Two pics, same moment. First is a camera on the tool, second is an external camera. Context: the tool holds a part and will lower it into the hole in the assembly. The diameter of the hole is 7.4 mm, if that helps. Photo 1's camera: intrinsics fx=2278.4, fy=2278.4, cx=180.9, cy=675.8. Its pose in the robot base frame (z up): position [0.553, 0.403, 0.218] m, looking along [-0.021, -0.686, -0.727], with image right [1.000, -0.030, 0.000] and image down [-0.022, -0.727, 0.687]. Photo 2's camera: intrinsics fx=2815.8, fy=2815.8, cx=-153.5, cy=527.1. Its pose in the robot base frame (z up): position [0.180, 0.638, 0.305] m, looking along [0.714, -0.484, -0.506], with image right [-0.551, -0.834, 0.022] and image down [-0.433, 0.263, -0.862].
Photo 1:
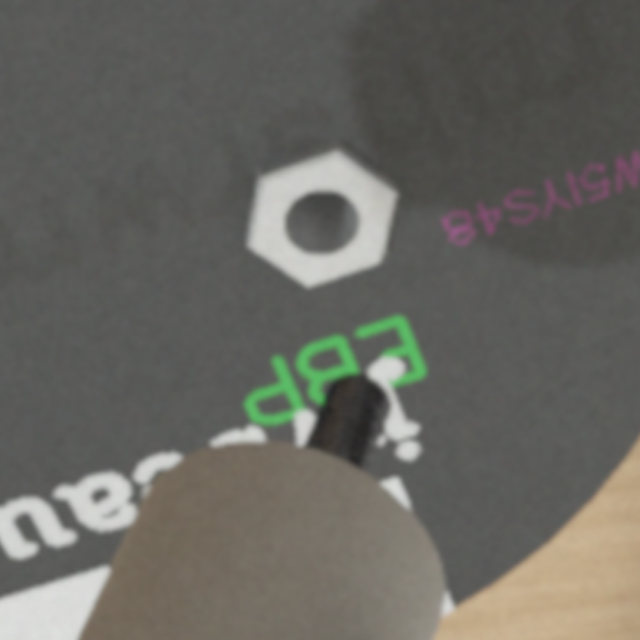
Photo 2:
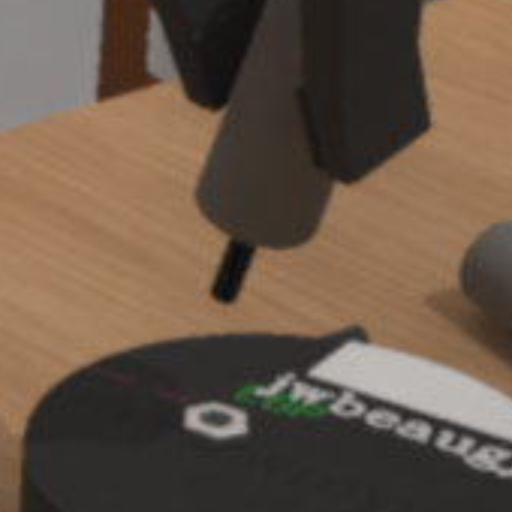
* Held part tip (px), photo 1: (359, 399)
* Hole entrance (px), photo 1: (321, 223)
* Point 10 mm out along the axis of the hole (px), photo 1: (326, 282)
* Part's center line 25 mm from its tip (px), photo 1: (280, 585)
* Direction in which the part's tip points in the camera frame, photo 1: [0.30, -0.67, 0.68]
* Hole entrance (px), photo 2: (216, 418)
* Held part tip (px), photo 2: (223, 295)
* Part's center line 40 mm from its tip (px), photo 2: (283, 139)
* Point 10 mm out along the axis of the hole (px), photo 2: (220, 375)
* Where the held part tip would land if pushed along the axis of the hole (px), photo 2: (211, 414)
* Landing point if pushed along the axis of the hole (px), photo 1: (343, 227)

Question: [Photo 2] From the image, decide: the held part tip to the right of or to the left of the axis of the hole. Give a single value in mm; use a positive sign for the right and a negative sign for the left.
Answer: -1.0

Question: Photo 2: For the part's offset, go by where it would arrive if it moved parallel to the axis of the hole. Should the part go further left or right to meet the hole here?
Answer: right
